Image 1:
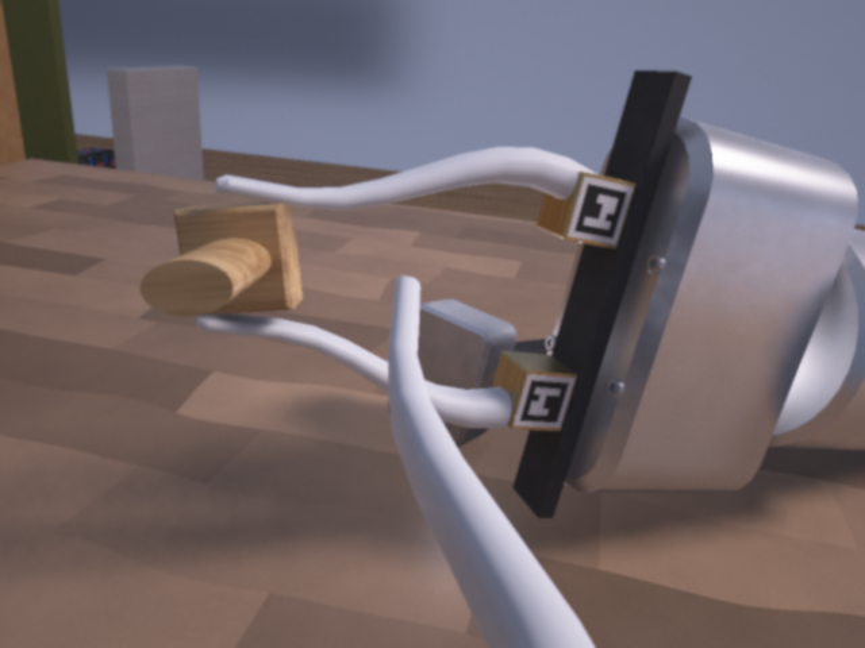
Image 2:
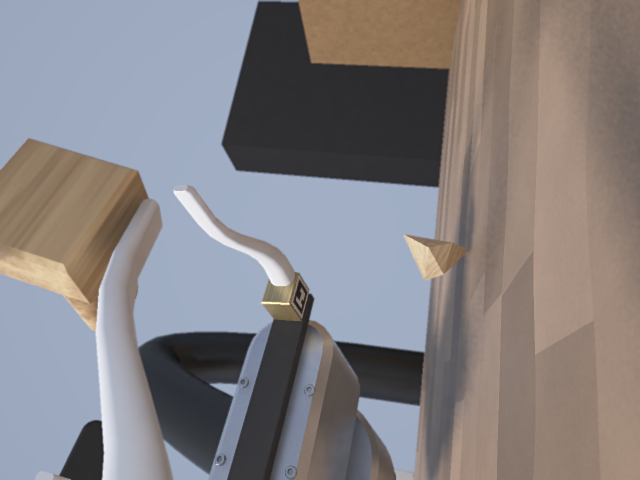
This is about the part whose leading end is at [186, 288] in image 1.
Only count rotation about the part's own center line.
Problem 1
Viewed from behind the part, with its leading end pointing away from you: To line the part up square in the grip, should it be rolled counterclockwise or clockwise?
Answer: Counterclockwise
